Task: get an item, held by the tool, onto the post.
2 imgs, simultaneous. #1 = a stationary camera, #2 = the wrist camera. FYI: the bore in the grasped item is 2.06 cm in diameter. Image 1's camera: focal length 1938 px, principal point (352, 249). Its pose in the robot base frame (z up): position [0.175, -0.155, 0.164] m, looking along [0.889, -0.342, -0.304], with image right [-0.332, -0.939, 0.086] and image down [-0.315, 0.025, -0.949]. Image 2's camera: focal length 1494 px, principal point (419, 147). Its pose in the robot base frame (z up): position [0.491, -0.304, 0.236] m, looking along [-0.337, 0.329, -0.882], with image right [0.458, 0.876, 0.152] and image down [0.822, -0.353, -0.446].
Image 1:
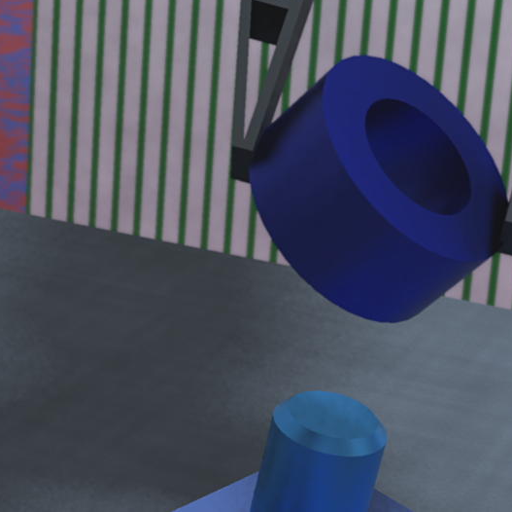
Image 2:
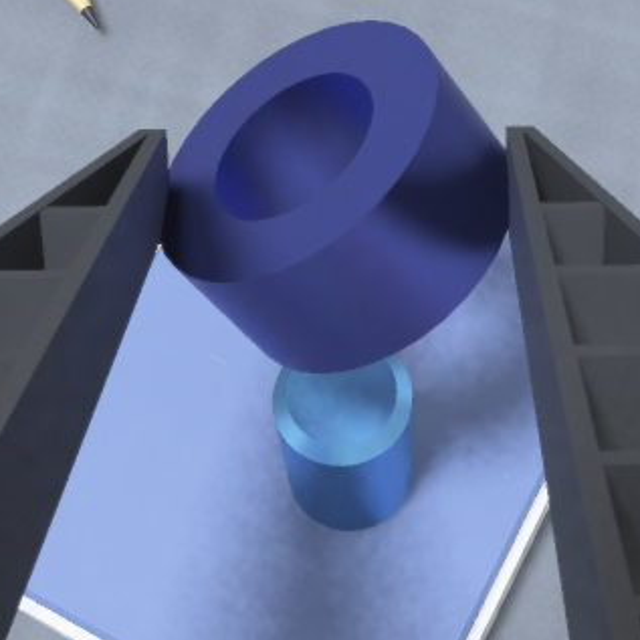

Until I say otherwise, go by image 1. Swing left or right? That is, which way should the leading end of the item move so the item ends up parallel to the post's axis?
Right
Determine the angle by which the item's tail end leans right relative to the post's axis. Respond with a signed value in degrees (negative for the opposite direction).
29.1
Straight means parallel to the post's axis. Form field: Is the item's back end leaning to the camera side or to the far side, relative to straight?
The back end leans 17.0° to the camera side.
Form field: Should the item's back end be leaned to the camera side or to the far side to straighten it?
The back end should be leaned 17.0° to the far side.
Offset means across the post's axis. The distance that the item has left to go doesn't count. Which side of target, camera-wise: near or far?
Near.
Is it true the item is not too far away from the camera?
Yes
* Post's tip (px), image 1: (333, 414)
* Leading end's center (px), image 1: (343, 220)
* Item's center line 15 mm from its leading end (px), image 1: (407, 166)
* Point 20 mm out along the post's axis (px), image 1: (361, 304)
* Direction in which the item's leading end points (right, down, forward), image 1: [-0.63, 0.53, 0.56]
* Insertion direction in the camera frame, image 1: [-0.22, 0.89, 0.39]
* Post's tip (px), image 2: (341, 392)
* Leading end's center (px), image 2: (377, 240)
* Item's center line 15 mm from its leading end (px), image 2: (305, 159)
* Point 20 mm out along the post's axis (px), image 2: (334, 330)
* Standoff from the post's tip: 0.0348 m
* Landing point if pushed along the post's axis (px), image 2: (383, 360)
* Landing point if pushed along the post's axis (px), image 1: (294, 417)
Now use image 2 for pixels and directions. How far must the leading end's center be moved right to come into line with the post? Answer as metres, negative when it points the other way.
-0.0060
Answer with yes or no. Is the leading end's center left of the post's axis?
No
